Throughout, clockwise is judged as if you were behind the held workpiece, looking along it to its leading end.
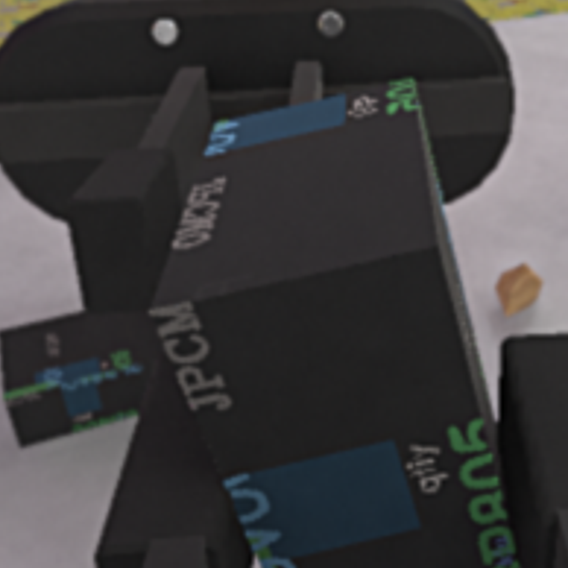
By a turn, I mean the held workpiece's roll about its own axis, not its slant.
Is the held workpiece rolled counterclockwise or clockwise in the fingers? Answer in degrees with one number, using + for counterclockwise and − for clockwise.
12
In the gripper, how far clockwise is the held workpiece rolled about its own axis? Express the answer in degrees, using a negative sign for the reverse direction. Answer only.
-12
